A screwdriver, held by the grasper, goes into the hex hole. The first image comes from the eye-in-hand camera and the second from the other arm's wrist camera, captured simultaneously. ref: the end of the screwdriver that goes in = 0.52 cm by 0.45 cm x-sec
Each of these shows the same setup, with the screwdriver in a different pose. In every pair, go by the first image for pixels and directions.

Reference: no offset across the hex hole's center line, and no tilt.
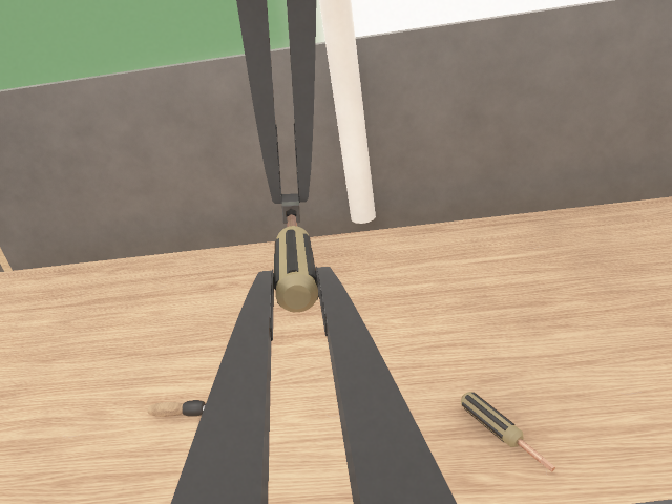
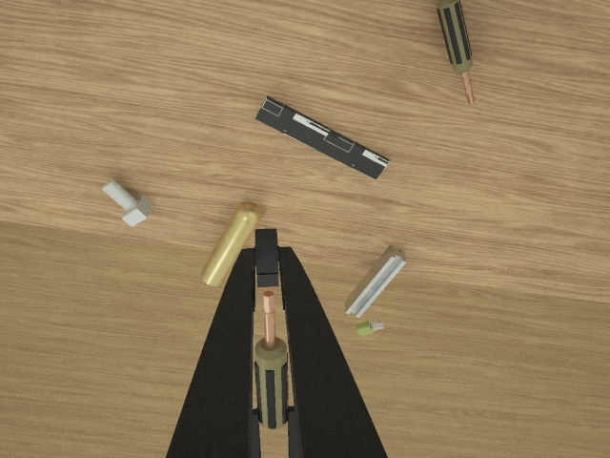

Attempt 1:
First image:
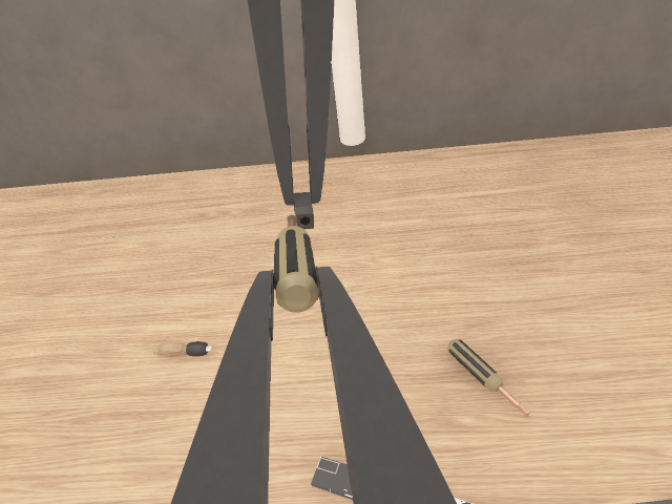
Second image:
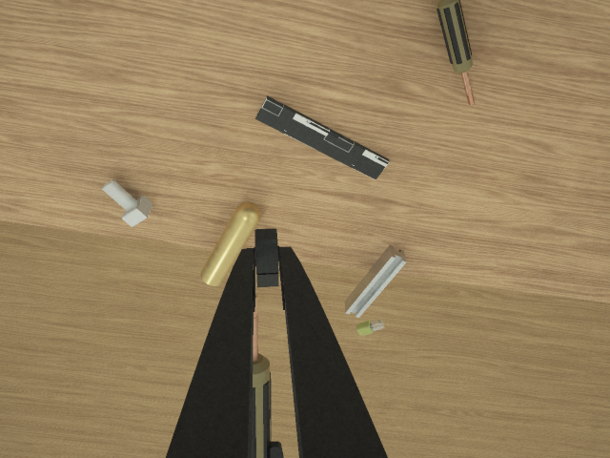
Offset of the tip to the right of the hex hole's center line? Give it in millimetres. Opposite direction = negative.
-7
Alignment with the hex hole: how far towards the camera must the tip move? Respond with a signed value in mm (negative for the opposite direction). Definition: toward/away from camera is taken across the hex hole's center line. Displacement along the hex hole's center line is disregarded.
-6
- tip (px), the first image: (291, 218)
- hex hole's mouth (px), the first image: (305, 221)
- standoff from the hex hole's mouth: 4 mm

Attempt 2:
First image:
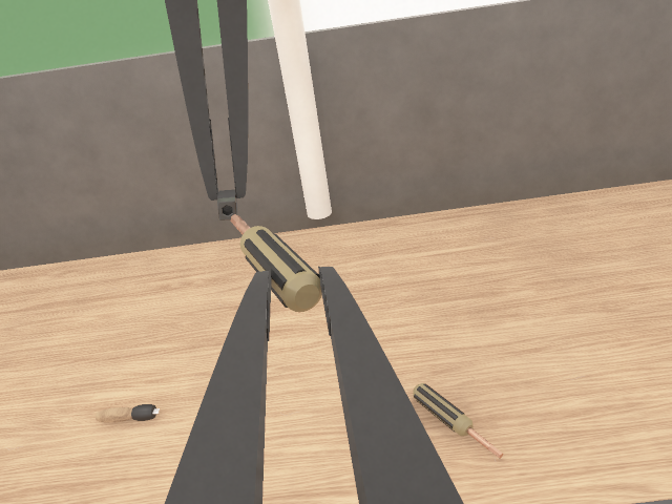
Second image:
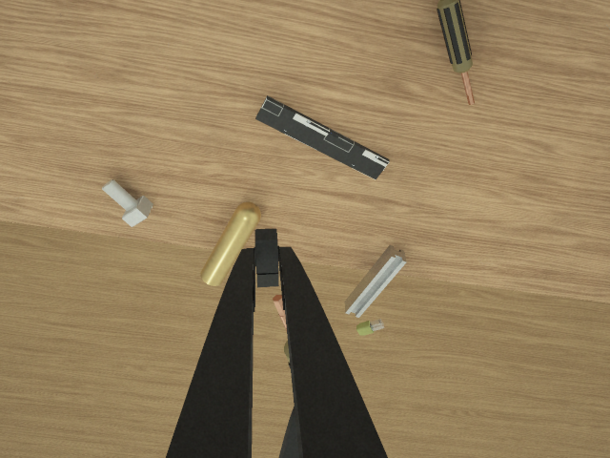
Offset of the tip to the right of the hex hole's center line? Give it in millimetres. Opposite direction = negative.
4
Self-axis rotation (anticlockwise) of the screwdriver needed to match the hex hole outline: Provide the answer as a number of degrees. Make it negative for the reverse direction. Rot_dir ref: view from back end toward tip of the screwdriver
8
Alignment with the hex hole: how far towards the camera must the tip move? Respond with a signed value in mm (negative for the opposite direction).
0
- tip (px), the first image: (234, 218)
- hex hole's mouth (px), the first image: (227, 210)
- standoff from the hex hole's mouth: 11 mm

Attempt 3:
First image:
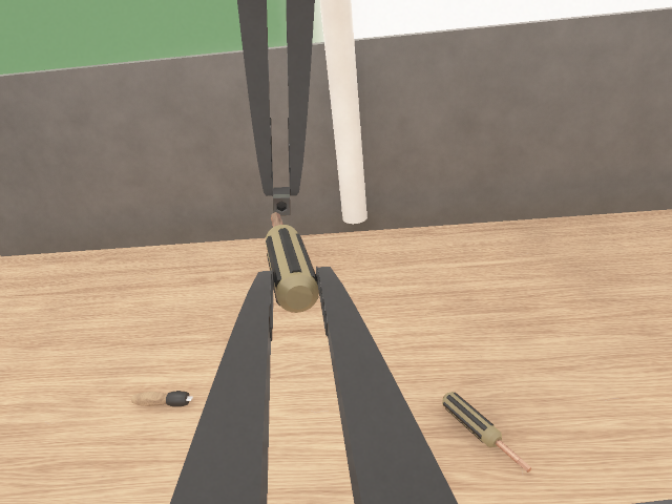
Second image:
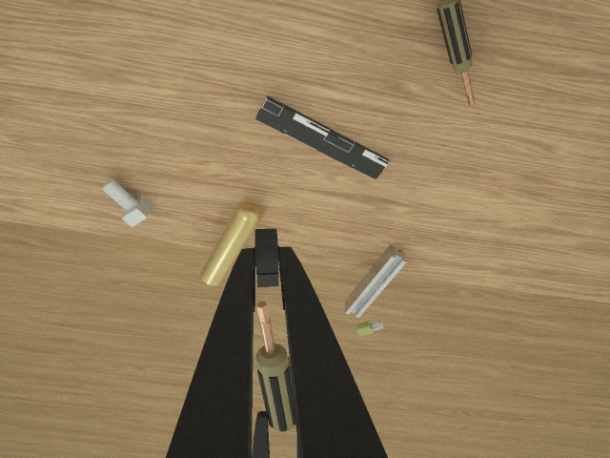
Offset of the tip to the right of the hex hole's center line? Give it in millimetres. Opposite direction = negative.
-3
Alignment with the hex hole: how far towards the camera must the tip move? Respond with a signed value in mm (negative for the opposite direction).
1
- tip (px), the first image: (275, 216)
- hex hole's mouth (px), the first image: (281, 206)
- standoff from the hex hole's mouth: 15 mm
